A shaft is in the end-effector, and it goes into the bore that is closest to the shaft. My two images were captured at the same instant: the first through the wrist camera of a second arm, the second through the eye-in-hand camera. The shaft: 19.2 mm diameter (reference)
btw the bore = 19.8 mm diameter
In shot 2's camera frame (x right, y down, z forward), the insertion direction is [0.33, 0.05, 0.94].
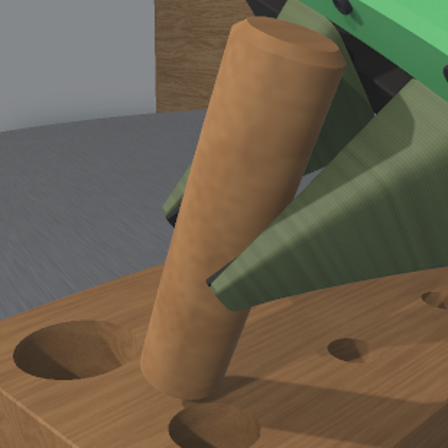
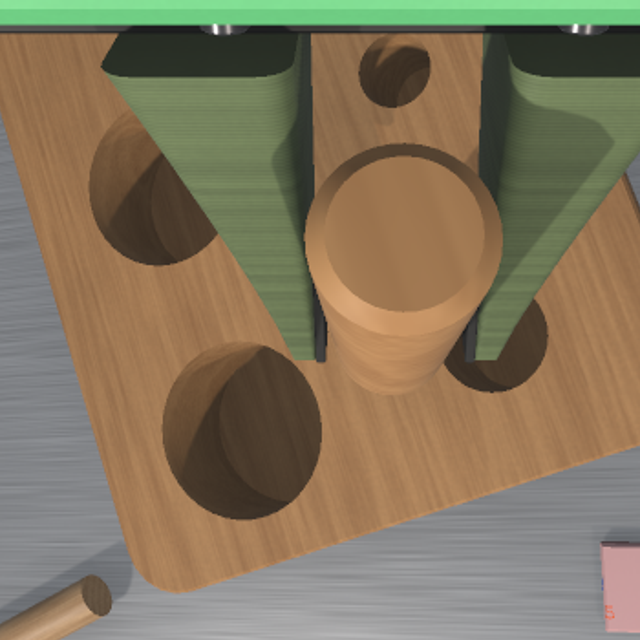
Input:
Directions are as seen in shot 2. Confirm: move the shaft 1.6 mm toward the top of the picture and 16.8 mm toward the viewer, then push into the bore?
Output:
Not yet. Tilt the shaft's rear end 8° toward the bottom of the picture and 19° away from the viewer, pivoting on its tip. Then make that move, and slide it straight in.

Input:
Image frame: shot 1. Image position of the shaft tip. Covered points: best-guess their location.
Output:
(180, 374)

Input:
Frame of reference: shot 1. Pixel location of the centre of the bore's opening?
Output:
(214, 427)

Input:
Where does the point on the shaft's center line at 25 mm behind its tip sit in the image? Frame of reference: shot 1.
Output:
(207, 289)

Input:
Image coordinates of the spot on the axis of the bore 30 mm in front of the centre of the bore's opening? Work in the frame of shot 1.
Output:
(216, 297)

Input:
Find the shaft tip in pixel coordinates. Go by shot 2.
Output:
(391, 341)

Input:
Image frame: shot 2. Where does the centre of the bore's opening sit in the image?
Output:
(491, 335)

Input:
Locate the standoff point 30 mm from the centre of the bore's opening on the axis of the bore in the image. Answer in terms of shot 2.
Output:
(446, 333)

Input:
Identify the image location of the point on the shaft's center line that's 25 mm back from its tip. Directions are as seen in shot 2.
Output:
(393, 319)

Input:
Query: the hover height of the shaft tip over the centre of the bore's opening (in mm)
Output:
4.5

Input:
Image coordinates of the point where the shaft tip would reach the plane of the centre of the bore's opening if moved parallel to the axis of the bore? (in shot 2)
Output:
(399, 341)

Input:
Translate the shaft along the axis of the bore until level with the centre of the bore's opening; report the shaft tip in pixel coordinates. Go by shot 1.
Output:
(180, 391)

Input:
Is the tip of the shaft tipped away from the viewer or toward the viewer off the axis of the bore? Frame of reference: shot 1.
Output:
away

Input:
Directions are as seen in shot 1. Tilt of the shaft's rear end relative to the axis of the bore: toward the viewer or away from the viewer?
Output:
toward
